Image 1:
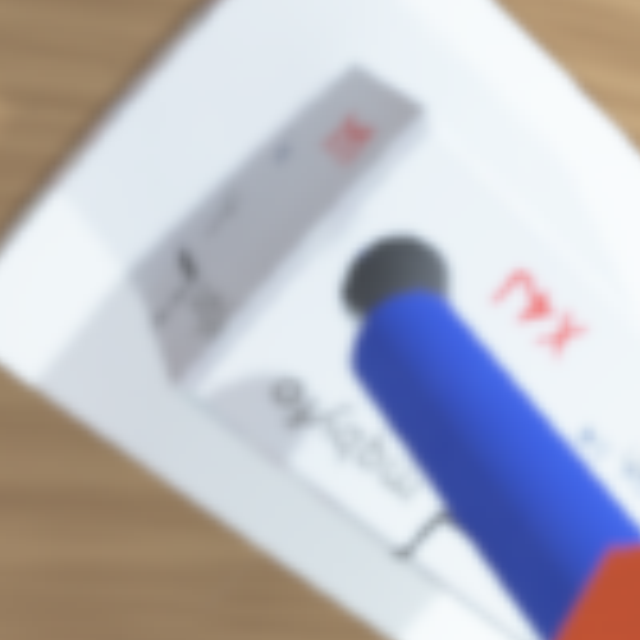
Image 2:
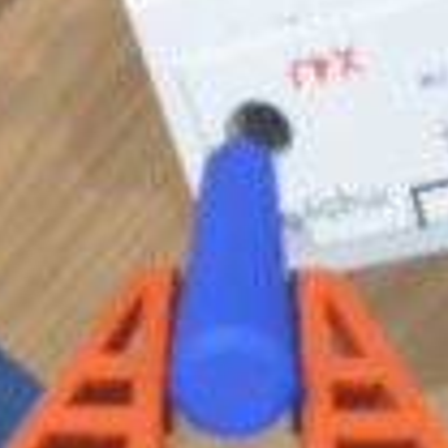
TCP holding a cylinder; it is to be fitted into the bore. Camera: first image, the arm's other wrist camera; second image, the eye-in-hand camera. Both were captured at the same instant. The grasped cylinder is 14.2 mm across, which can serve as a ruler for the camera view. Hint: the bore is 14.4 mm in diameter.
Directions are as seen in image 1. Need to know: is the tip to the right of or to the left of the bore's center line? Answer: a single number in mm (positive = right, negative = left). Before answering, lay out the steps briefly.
Tip at [401, 339], bore at [396, 289]
Gap along the axis ≈ 14.8 mm
Pushed straight in, it lands at [370, 302]
Its miss has a component of 26.9 px left
Scale that way ≈ 7.89 px/mm
Offset = 26.9 / 7.89 = 3.4 mm
Answer: -3.4

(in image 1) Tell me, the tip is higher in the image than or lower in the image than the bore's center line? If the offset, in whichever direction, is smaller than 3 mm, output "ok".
ok

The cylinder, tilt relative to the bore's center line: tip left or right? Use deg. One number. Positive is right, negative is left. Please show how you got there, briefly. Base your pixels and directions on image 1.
Tip at [401, 339]
30 mm back along its center line: [511, 481]
If it were straight, that would be at [480, 437]
The difference has a component of 30.9 px right
At about 9.76 px/mm, that's 30.9 / 9.76 = 3.2 mm
Its tail end leans asin(3.2 / 30) = 6° that way, so its tip points left
Answer: -6

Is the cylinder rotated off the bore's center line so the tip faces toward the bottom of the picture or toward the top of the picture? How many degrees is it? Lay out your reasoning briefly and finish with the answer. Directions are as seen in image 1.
Tip at [401, 339]
30 mm back along its center line: [511, 481]
If it were straight, that would be at [480, 437]
The difference has a component of 52.3 px toward the bottom of the picture
At about 9.1 px/mm, that's 52.3 / 9.1 = 5.7 mm
Its tail end leans asin(5.7 / 30) = 11° that way, so its tip points toward the top of the picture
Answer: 11° up

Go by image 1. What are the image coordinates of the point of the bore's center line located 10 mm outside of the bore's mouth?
[418, 313]

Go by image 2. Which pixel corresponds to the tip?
[239, 173]

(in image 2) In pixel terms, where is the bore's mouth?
[257, 134]

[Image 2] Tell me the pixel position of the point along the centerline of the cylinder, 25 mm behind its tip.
[238, 215]

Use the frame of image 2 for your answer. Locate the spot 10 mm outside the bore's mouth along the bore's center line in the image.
[246, 148]

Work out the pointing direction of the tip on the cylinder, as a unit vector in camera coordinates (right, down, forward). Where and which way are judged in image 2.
[0.03, -0.42, 0.91]

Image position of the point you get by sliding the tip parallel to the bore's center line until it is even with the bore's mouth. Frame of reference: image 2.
[256, 151]
